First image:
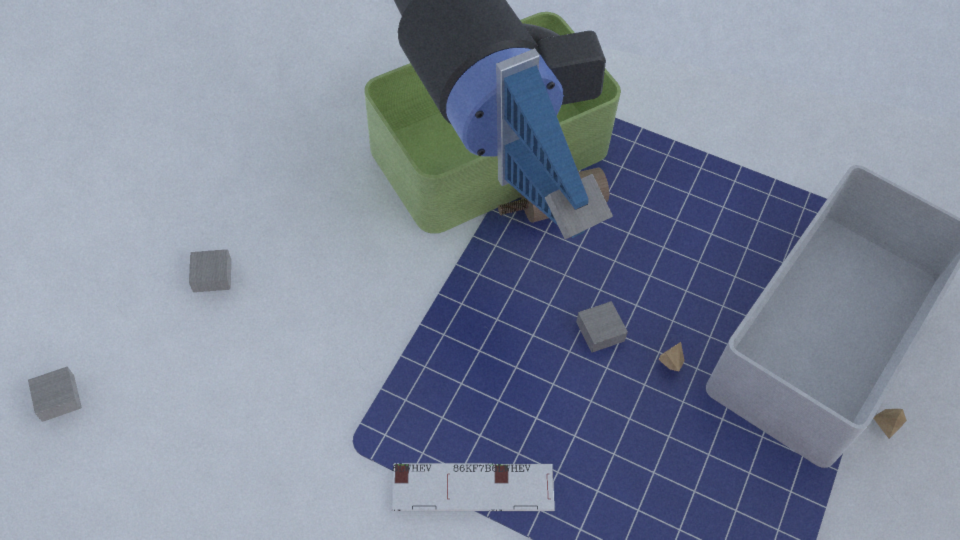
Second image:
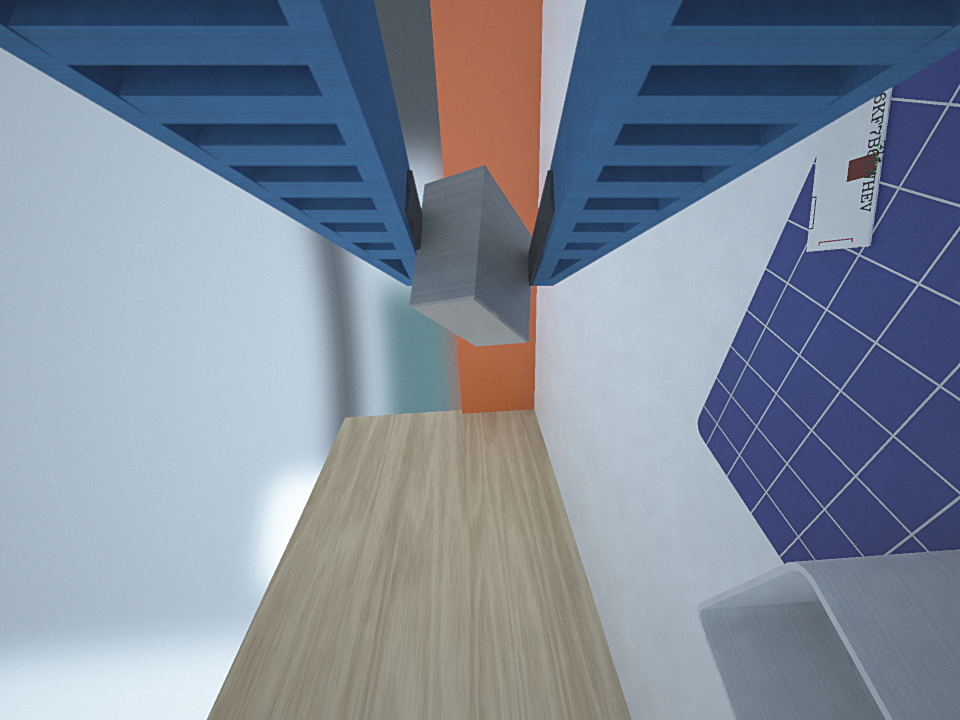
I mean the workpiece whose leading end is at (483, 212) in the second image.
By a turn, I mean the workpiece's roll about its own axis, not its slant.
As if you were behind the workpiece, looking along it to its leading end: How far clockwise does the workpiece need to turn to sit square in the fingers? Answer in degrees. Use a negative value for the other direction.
27
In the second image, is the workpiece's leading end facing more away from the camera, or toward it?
Away
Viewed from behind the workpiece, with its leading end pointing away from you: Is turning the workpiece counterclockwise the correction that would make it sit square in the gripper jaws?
No
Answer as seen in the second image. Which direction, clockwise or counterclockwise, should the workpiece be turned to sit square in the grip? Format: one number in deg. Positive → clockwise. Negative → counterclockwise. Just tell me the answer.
27
